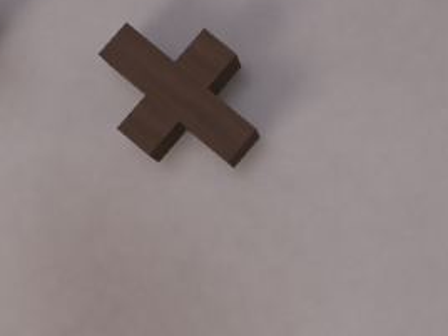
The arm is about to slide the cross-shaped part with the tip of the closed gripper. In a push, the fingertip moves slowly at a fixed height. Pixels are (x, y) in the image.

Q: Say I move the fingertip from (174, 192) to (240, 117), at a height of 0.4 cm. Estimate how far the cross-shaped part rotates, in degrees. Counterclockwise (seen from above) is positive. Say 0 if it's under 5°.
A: 31
